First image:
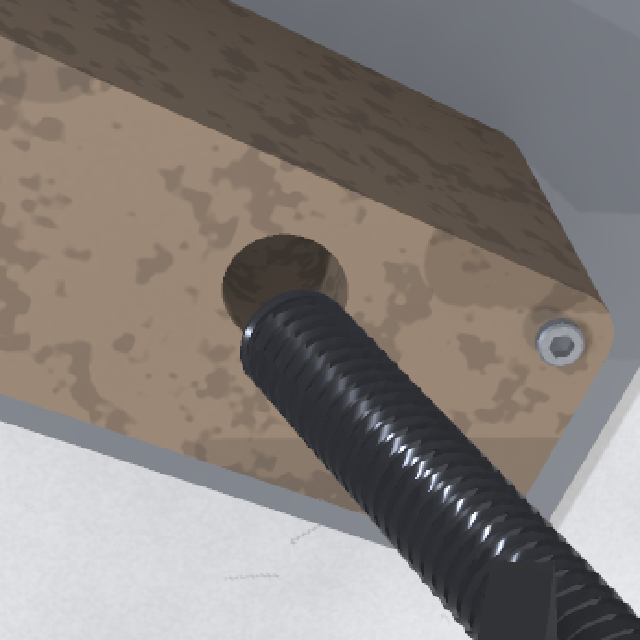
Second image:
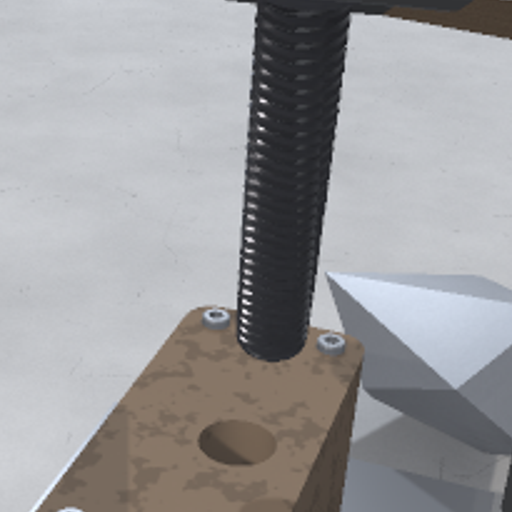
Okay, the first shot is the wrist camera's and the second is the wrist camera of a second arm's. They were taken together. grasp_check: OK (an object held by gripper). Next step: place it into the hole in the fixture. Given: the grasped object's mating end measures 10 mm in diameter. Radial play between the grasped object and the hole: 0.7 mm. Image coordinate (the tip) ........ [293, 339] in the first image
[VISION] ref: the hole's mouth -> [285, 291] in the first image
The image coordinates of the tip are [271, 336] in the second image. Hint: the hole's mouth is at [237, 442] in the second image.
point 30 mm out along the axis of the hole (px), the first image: [325, 454]
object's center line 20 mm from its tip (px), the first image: [404, 462]
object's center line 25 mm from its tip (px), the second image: [285, 198]
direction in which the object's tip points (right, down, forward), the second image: [-0.04, 0.61, 0.79]
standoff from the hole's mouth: 17.0 mm
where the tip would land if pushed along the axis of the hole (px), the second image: [261, 437]
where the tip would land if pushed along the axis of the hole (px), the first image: [272, 254]
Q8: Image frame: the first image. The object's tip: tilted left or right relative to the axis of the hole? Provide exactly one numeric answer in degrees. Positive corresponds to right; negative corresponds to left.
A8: -17
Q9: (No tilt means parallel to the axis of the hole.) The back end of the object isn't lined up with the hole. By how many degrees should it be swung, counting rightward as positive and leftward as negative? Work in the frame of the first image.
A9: -17°
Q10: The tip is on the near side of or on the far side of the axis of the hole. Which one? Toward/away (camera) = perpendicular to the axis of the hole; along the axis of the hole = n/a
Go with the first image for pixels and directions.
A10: near side
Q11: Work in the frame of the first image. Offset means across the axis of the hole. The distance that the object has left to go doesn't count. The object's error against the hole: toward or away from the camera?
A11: Toward
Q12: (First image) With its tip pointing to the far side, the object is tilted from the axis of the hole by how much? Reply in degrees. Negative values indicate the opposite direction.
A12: -7
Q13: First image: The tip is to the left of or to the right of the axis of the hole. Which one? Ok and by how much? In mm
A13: left, 0.3 mm
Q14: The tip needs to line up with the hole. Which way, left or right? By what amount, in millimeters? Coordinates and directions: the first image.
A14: right, 0.3 mm
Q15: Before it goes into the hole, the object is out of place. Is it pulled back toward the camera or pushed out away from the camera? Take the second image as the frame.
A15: Pushed out
